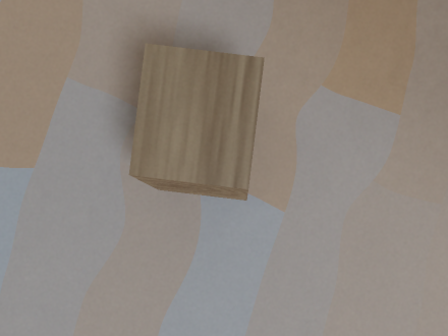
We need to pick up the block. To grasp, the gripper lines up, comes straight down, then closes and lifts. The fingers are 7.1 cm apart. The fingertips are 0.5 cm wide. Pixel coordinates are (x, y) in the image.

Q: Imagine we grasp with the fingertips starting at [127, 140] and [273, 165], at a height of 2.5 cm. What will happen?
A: It's held firmly, and lifts cleanly.
